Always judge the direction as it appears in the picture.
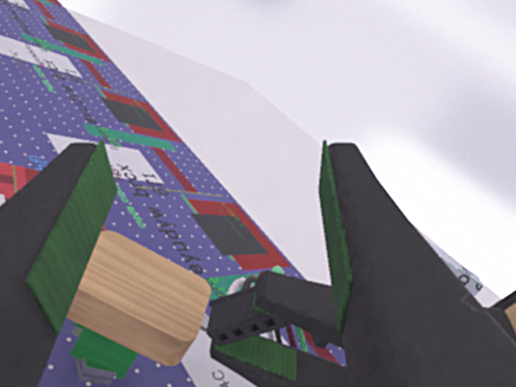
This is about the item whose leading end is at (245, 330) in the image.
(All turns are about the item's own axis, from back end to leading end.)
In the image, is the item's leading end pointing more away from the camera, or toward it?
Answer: toward
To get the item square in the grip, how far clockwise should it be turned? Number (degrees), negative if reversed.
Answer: -31
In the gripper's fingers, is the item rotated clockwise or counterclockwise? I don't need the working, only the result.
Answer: clockwise
